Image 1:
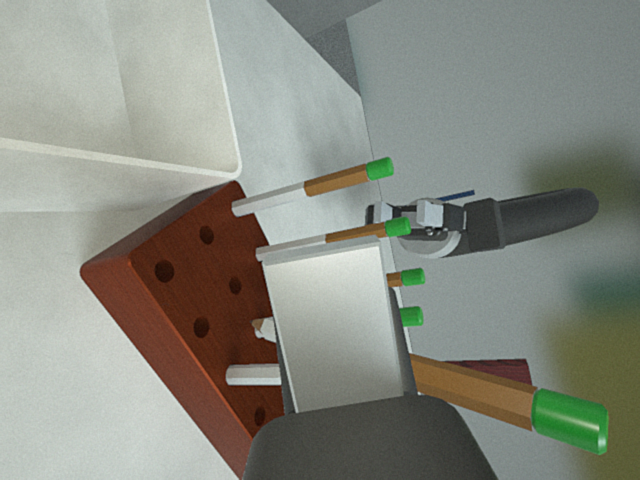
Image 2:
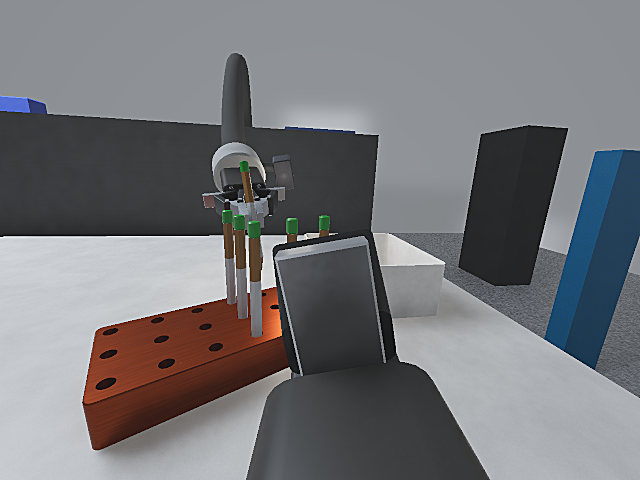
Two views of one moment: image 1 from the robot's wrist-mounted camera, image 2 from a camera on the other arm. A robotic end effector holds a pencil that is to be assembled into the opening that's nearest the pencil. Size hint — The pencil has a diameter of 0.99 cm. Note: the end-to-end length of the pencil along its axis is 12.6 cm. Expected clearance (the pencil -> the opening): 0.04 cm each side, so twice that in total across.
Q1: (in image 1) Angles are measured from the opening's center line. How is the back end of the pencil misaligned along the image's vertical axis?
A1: Tilted down

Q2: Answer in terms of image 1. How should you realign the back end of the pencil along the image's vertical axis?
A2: Tilt it up

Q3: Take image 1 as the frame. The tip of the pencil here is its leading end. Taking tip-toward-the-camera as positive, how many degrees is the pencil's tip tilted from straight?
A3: -17 degrees

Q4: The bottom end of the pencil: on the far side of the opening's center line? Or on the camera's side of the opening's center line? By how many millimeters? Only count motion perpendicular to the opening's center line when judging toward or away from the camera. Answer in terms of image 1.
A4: 0.8 mm to the far side

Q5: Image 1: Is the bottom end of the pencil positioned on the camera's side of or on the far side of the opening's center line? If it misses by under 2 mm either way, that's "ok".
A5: ok
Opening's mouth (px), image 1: x=201, y=327
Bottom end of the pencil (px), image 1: x=250, y=321
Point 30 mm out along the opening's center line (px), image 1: x=249, y=322
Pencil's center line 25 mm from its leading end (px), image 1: x=285, y=332
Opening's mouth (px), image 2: x=261, y=294
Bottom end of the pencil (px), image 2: x=261, y=270
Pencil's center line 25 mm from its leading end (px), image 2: x=257, y=248
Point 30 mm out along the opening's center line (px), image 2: x=261, y=270
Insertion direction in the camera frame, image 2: [-0.03, 0.97, 0.24]
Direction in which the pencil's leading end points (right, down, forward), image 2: [0.18, 0.98, -0.06]
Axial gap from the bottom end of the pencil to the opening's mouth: 29.6 mm
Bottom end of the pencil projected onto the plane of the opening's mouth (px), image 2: x=262, y=294
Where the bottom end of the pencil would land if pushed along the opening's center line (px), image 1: x=202, y=326

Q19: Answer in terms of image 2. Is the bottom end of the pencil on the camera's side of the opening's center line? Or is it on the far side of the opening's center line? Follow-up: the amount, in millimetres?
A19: 0.9 mm to the camera's side
